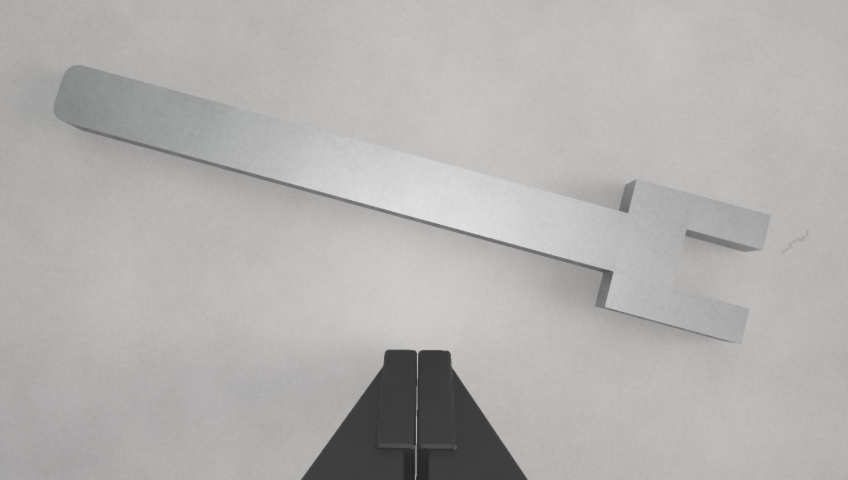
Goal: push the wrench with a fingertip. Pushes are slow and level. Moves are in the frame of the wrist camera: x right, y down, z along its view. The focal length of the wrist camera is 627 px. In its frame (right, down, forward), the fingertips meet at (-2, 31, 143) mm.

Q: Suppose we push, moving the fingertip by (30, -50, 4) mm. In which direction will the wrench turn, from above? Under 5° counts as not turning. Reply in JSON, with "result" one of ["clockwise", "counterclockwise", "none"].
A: {"result": "counterclockwise"}
